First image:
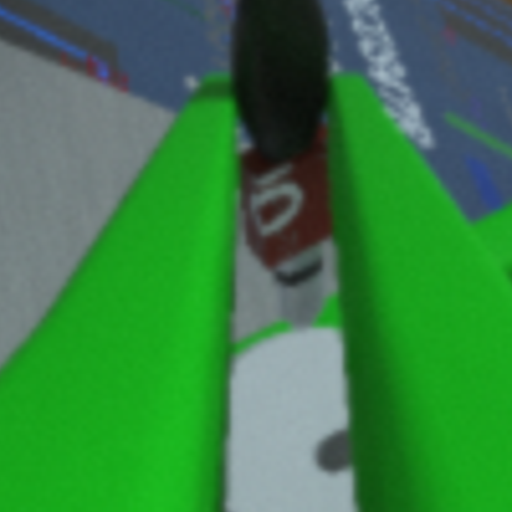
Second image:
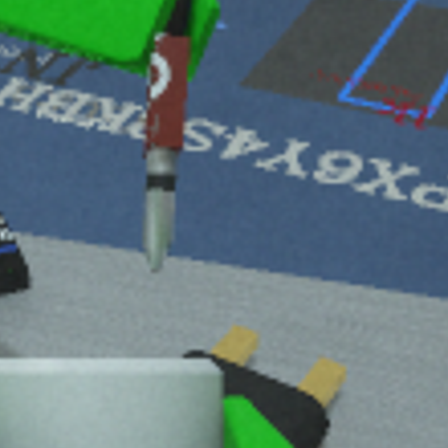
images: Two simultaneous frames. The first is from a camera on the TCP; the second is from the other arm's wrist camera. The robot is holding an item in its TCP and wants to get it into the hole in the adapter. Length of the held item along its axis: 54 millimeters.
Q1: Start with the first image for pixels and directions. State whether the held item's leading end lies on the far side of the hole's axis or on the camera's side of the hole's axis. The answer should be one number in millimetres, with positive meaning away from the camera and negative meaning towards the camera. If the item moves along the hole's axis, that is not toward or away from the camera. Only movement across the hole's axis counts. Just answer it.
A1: +9.4
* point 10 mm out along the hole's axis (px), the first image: [339, 403]
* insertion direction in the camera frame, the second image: [0.00, 1.00, -0.09]
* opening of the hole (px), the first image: [340, 450]
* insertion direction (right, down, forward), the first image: [0.06, 0.77, 0.63]
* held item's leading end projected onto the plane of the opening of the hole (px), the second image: [155, 359]
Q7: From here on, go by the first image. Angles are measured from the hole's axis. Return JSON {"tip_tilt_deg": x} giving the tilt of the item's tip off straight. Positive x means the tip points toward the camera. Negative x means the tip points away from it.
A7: {"tip_tilt_deg": 4}
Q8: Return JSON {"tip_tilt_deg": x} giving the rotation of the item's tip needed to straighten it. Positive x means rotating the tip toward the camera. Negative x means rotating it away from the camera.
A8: {"tip_tilt_deg": -4}
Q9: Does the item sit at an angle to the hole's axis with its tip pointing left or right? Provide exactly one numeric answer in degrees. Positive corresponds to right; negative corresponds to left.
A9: +1
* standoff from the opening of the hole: 11.6 mm
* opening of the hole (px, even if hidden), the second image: [78, 359]
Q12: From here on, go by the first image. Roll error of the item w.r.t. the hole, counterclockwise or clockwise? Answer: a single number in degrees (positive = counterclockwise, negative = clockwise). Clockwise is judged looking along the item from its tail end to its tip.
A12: +1
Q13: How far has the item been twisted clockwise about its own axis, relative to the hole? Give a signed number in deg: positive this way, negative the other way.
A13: -1
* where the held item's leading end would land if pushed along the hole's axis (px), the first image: [306, 379]
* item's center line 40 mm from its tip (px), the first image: [281, 74]
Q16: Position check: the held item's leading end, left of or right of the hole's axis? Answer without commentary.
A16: left
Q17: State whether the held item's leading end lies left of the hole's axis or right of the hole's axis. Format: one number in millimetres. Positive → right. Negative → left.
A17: -3.7
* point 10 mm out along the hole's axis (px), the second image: [78, 282]
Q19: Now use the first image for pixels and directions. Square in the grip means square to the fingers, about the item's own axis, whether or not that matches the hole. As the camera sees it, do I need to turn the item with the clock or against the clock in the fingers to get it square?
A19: with
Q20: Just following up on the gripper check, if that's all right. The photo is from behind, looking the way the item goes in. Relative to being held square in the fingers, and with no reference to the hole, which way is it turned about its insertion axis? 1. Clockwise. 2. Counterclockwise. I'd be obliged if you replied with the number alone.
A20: 2
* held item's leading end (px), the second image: [155, 269]
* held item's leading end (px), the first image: [303, 324]
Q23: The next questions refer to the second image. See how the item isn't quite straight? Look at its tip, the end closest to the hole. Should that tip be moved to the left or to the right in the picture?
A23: Right
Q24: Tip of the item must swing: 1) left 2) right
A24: 2
